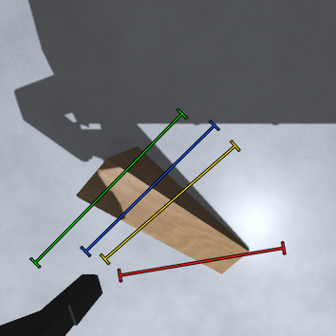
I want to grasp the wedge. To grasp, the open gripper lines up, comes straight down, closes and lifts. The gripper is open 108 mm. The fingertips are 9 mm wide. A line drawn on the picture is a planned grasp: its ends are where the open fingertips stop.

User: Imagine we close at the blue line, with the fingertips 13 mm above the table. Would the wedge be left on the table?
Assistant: No.
